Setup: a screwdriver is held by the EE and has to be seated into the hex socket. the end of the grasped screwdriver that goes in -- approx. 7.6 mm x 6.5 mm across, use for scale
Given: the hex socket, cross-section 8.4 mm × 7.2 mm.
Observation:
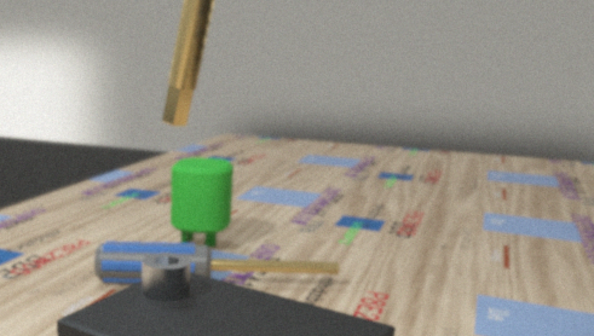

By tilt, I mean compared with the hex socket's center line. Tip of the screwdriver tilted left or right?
Left
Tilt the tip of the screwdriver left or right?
Right
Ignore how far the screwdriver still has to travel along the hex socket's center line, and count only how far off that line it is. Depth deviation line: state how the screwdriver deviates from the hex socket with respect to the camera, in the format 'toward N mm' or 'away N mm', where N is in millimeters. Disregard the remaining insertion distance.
toward 2 mm
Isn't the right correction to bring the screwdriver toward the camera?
No
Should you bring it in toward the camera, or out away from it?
Out away from it
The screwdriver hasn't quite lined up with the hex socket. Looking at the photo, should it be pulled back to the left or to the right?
It should be pulled back to the left.
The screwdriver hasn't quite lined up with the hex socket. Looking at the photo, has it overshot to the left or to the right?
It has overshot to the right.
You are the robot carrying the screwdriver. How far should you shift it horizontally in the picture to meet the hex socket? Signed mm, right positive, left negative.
-2 mm
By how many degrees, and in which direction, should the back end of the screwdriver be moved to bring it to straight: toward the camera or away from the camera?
10°, away from the camera
